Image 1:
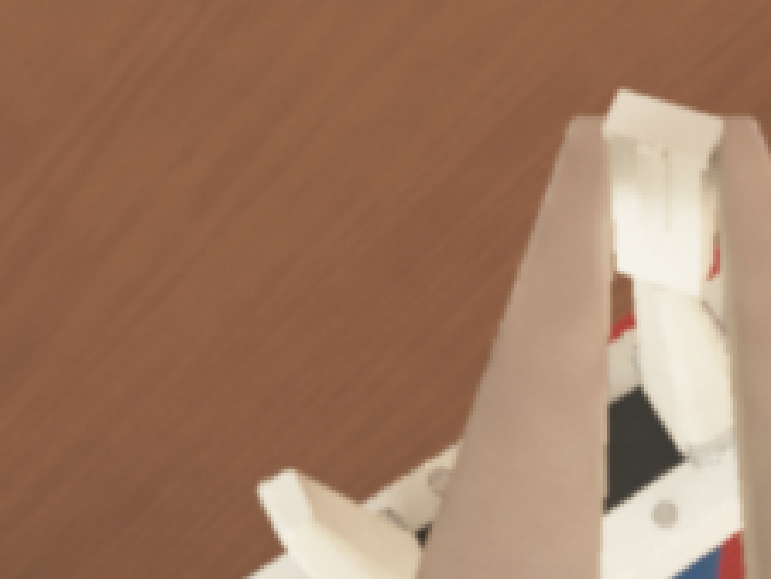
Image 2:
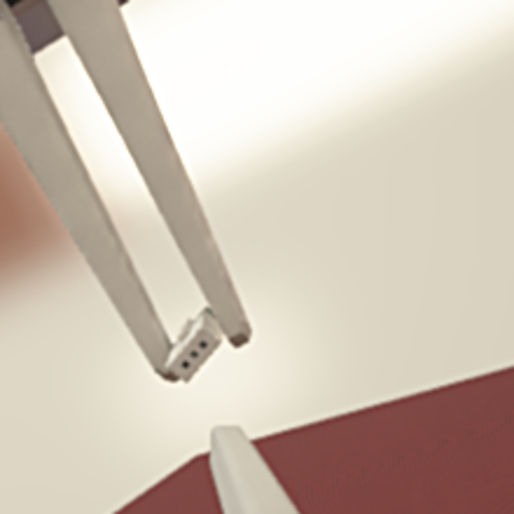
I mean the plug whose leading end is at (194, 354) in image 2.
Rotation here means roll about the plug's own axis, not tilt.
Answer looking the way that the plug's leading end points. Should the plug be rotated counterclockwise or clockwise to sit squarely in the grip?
Counterclockwise
